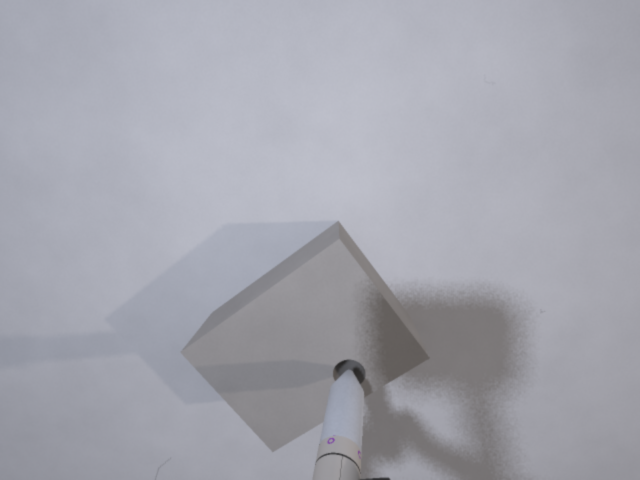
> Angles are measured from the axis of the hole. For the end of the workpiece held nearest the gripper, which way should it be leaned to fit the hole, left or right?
right
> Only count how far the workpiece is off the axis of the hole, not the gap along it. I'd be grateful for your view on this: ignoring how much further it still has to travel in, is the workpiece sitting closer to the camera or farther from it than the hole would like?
closer
